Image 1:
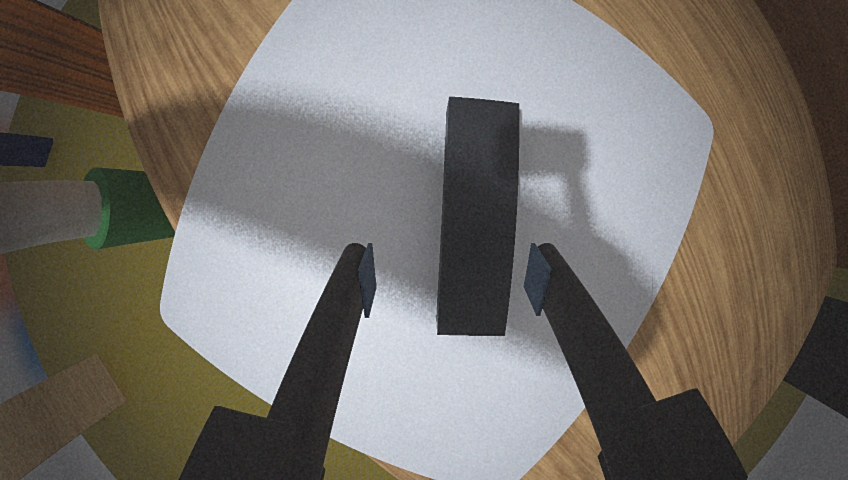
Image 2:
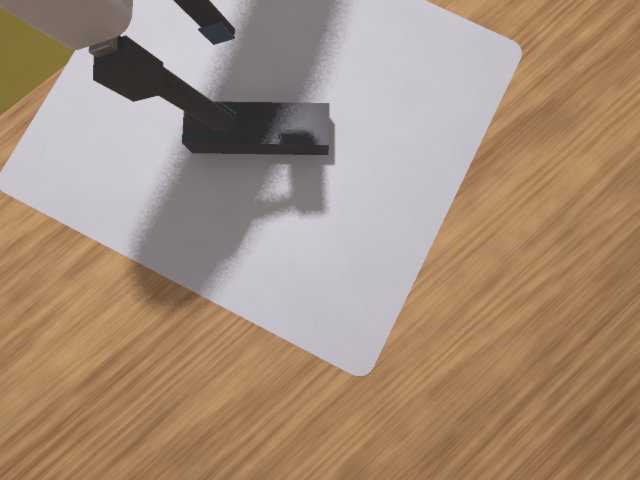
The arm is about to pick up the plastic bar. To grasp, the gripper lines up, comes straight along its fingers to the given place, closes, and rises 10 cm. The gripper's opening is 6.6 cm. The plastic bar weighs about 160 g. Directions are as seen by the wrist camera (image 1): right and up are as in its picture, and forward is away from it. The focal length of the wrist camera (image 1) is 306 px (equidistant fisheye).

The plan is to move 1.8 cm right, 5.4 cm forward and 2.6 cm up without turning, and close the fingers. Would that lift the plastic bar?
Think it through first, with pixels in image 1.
Open fingertips: (419, 215) and (526, 216)
Their height above the table: 2.0 cm
Way in: clear.
The fingers overlap it by 1.4 cm from their tips.
Width at the pads: 4.3 cm
Once gripped, the pads press on it head-on.
Weight: about 160 g
Center of mass: (476, 217)
The pads can hold that.
Answer: Yes
